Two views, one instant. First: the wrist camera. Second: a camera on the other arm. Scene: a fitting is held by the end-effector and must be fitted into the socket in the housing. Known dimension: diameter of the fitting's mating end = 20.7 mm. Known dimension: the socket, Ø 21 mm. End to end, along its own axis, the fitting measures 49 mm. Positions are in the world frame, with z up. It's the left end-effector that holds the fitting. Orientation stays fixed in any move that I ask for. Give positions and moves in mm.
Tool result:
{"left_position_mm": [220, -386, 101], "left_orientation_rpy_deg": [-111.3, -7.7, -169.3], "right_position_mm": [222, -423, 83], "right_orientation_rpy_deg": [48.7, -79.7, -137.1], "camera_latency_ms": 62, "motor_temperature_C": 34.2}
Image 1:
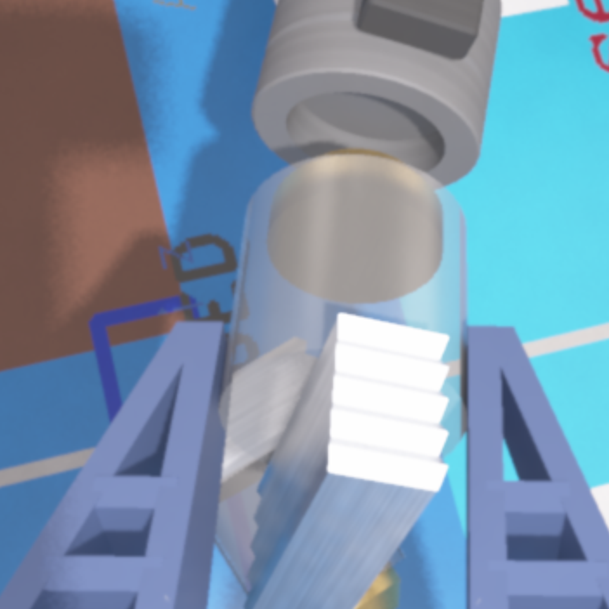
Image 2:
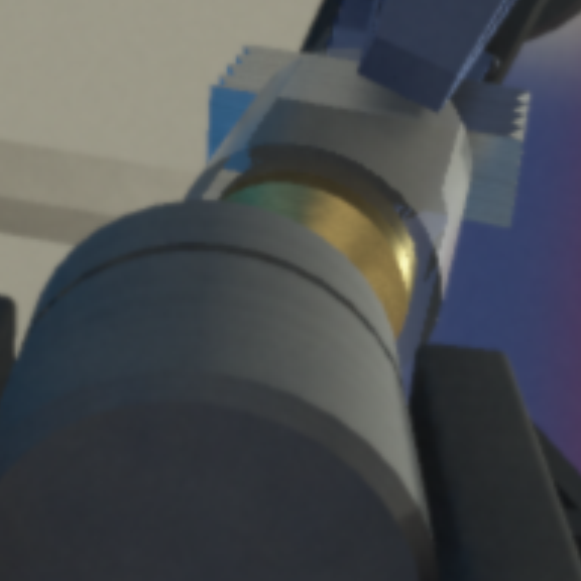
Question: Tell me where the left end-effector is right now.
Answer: [220, -386, 101]
